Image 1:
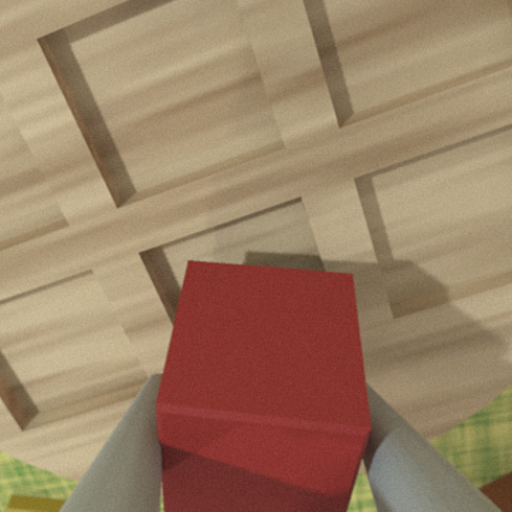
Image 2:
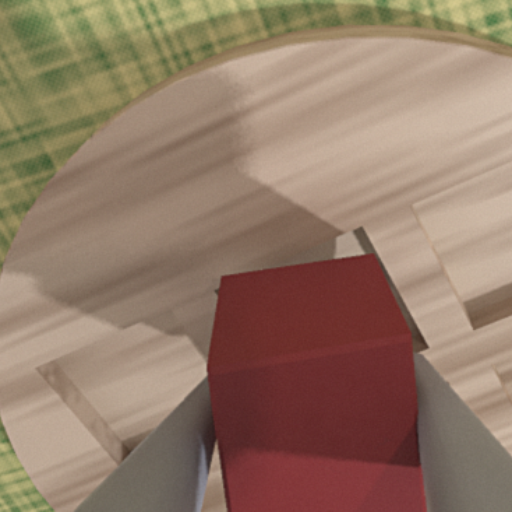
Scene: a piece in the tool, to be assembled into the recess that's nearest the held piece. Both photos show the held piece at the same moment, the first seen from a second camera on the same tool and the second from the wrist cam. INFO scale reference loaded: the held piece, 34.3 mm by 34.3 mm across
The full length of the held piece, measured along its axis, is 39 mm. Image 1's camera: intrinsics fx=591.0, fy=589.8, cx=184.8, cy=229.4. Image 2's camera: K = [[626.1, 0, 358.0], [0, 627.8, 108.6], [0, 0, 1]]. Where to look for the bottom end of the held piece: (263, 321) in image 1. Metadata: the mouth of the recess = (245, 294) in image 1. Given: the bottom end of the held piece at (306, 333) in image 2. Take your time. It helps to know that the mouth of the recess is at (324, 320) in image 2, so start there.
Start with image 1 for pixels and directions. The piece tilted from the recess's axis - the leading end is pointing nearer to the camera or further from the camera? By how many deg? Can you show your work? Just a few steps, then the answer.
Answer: If it were straight, the piece would be seen about 35° from end-on
It's seen about 45° from end-on
Its tail end leans 45 - 35 = 10° further from the camera, so its leading end points nearer to the camera
So: 10° nearer
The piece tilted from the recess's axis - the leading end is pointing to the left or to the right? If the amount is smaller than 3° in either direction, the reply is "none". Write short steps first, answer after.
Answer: Leading end at (263, 321)
30 mm back along its center line: (257, 435)
If it were straight, that would be at (282, 414)
The difference has a component of 28.4 px to the left
At about 5.42 px/mm, that's 28.4 / 5.42 = 5.2 mm
Its tail end leans asin(5.2 / 30) = 10° that way, so its leading end points to the right
So: right
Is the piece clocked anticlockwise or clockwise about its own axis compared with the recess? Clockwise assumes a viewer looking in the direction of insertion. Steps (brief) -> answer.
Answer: Across its leading end, its midline runs from (193, 314) to (336, 328)
Matched to the recess, that would run from (198, 332) to (335, 308)
So it's rolled about 21° clockwise
So: clockwise
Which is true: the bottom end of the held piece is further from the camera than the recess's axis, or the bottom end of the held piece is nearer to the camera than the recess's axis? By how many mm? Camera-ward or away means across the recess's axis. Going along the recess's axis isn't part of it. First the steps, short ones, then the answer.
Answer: Image 1: leading end at (263, 321), recess at (245, 294)
Image 2: leading end at (306, 333), recess at (324, 320)
Let g be the gap along the axis, d the offset away from image 1's camera, and s the offset to the right in image 1
s ≈ 3.1 mm
In image 1 it looks 6.6 mm out along the axis: 0.53 g + 0.85 d - 0.02 s = 6.6
In image 2 it looks 2.9 mm out along the axis: 0.63 g - 0.74 d + 0.25 s = 2.9
Solving: g = 7.3 mm, d = 3.3 mm
So: 3.3 mm further
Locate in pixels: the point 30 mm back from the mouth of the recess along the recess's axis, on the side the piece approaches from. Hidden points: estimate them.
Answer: (258, 376)
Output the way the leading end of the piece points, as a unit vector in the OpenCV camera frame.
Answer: [0.15, -0.59, 0.79]
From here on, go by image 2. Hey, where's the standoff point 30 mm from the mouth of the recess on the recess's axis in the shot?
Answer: (321, 421)
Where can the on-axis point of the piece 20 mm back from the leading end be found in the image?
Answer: (313, 382)
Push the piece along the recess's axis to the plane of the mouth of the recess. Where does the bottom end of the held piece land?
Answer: (308, 312)
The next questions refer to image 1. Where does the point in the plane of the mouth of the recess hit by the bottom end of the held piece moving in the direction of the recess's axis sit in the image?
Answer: (260, 303)
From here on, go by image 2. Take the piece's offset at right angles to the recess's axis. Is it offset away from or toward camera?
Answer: Toward
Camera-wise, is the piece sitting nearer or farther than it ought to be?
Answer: nearer
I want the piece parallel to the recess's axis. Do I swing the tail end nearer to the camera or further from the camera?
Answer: further
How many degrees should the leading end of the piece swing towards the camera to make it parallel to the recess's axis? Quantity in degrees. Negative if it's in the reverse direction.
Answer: 13
